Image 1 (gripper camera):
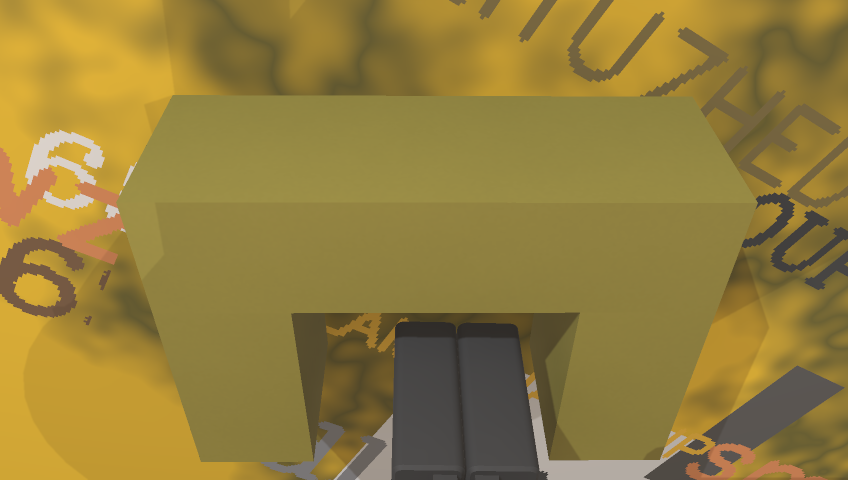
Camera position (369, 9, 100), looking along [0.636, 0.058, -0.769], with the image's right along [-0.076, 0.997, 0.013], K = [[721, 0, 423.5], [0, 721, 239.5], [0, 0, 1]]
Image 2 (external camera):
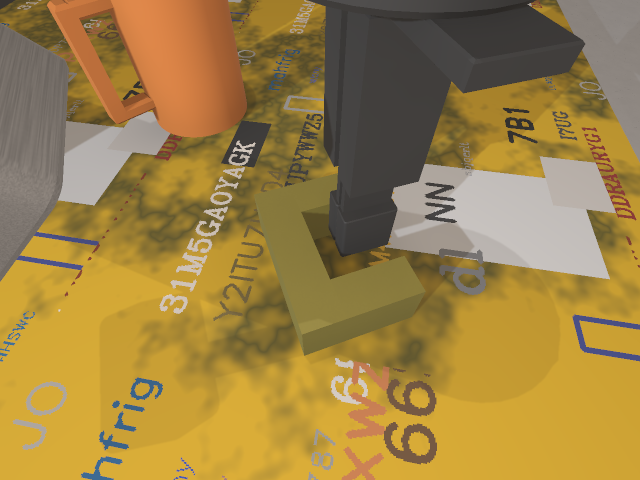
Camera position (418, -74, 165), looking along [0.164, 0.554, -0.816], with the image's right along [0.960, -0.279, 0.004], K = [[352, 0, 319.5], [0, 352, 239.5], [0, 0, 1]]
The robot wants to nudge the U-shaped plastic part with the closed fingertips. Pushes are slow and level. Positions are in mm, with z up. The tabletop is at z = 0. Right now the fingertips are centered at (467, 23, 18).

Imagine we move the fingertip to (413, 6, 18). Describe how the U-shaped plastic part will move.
It slides along with almost no turn.
